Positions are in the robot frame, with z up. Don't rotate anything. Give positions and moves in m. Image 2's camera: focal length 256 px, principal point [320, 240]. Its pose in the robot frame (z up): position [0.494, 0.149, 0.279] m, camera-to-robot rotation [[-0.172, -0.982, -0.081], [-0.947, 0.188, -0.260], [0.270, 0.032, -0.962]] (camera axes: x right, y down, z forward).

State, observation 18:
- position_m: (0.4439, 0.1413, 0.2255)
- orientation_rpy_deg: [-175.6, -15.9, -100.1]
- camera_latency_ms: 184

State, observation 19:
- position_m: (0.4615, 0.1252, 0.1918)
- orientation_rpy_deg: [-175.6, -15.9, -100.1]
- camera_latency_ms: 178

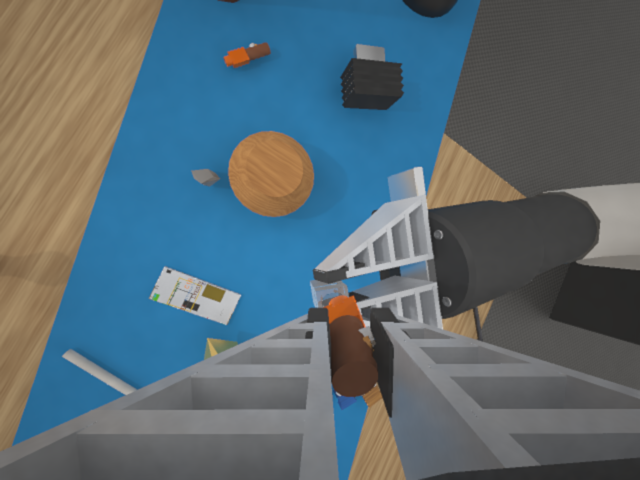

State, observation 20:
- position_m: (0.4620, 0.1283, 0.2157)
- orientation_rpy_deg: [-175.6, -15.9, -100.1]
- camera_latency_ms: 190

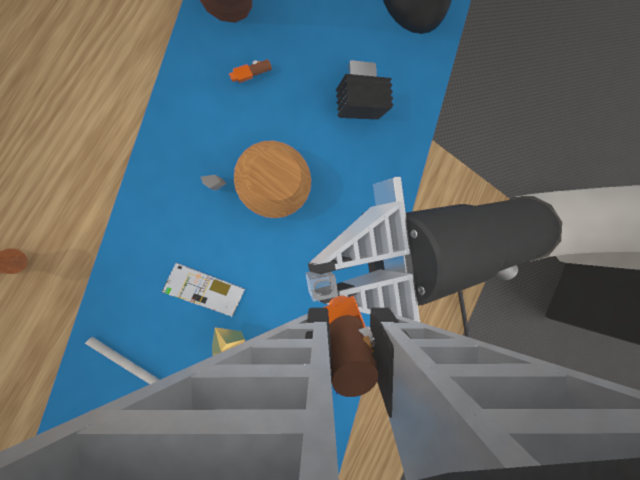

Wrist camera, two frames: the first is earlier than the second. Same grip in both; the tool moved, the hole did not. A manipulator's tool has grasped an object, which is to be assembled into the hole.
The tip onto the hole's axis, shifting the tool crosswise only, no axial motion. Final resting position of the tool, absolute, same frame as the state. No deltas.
(0.4610, 0.1295, 0.2156)
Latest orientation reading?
[-175.6, -15.9, -100.1]
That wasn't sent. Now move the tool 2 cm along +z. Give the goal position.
(0.4620, 0.1283, 0.2357)
